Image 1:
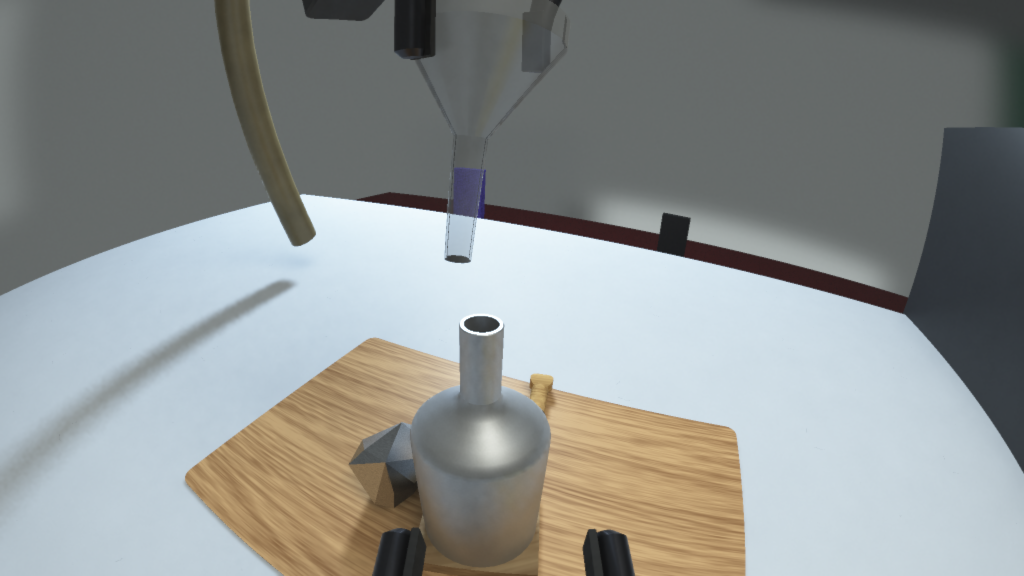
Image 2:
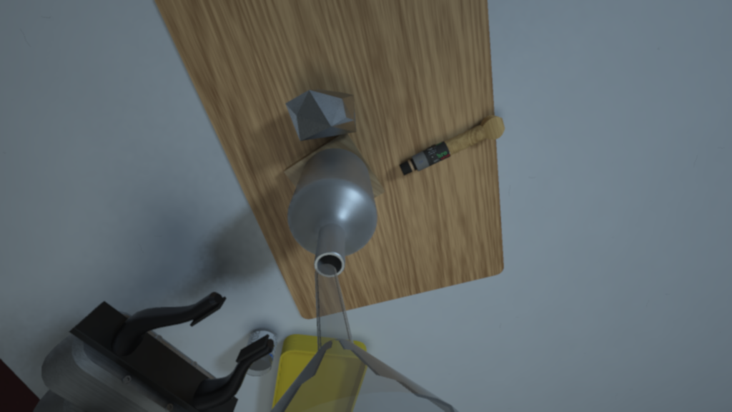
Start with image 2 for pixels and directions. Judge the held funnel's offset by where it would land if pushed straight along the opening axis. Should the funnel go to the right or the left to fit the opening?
It should go to the right.

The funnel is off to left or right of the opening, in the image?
Left

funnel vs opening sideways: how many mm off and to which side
2 mm, left

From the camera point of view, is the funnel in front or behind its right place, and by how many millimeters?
In front, 11 mm

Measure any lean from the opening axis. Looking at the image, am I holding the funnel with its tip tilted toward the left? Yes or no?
Yes

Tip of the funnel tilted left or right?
Left

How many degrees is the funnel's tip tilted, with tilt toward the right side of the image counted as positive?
-7.8°
